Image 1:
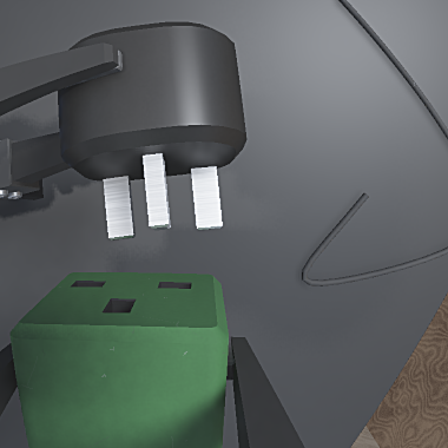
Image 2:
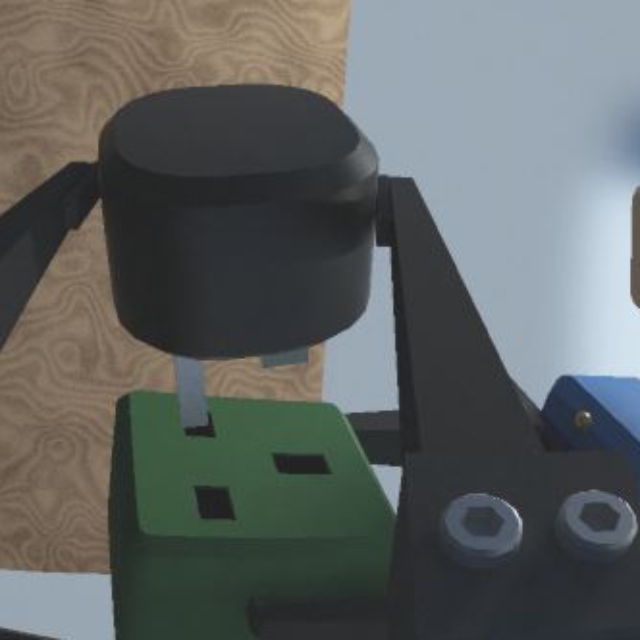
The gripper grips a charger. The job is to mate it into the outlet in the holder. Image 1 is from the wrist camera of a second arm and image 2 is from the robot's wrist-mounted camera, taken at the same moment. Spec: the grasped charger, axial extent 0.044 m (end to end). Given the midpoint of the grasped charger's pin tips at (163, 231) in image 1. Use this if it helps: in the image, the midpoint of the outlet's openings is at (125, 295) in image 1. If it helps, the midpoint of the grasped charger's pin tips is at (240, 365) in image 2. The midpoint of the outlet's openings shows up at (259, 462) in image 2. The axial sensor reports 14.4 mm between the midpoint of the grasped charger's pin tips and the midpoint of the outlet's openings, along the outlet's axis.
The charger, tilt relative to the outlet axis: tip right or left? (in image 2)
right
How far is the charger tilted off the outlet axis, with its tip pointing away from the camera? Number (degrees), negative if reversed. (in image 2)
11
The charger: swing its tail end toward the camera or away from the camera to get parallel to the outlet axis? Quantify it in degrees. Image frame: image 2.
11° away
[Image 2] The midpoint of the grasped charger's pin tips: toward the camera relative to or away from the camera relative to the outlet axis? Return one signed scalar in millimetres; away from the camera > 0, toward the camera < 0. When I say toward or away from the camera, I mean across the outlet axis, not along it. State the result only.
6.9
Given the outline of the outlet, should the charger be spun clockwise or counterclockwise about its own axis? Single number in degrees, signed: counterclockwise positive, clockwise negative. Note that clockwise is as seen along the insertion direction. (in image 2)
-1
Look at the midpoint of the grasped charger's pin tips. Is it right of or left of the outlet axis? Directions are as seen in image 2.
left
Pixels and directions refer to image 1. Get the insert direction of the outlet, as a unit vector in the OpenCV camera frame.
[-0.03, 0.92, 0.38]
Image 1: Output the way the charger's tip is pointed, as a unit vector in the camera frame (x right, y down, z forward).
[0.10, 0.98, 0.17]
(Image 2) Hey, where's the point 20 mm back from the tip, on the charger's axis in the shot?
(236, 266)
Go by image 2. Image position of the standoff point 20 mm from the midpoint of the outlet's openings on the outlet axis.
(279, 364)
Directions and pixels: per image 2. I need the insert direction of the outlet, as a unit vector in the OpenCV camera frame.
[-0.23, 0.95, 0.23]
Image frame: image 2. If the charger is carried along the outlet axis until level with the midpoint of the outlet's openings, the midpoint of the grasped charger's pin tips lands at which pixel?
(227, 433)
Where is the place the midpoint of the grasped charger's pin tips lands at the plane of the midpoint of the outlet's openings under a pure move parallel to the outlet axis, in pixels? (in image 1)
(162, 290)
